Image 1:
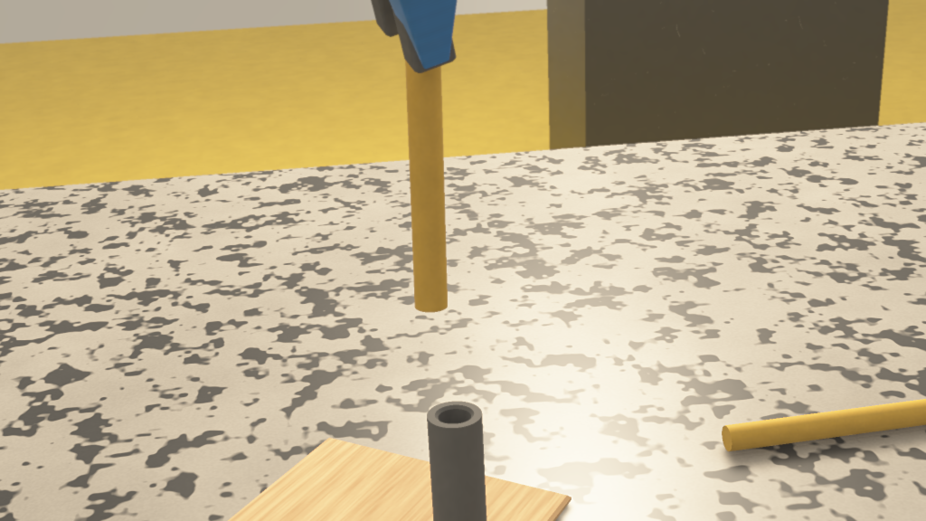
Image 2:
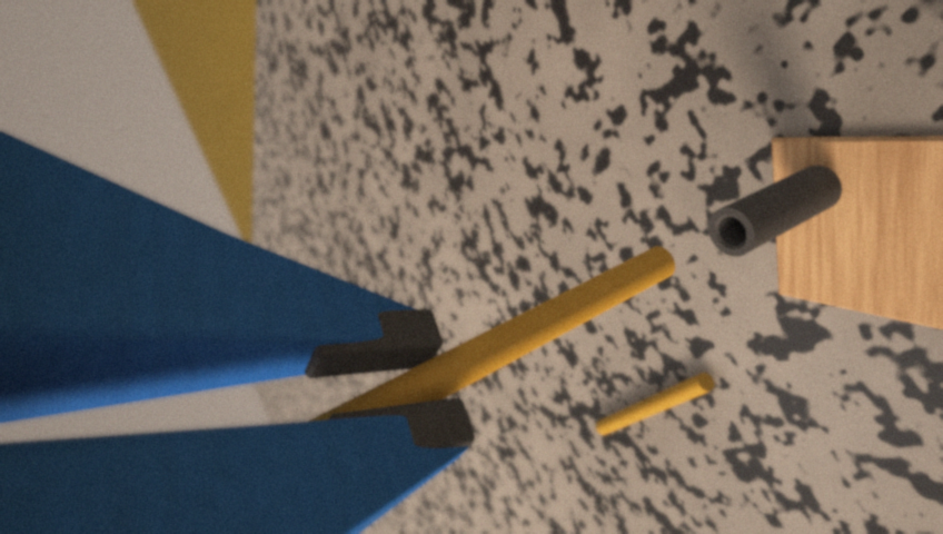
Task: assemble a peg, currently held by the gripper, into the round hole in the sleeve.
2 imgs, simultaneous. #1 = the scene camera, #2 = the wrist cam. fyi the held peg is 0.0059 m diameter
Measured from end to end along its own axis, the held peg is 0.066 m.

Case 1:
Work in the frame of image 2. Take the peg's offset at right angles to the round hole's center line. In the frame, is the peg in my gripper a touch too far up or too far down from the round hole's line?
up

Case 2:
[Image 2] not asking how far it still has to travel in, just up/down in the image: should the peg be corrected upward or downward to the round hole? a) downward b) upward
a

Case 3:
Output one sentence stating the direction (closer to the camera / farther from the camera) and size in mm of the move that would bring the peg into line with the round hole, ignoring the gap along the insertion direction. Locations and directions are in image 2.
Move it 3.1 mm farther from the camera.

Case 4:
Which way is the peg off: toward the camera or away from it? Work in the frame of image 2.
Toward the camera, 3.1 mm.

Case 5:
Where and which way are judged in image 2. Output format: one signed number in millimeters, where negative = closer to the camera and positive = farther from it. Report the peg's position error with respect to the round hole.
-3.1
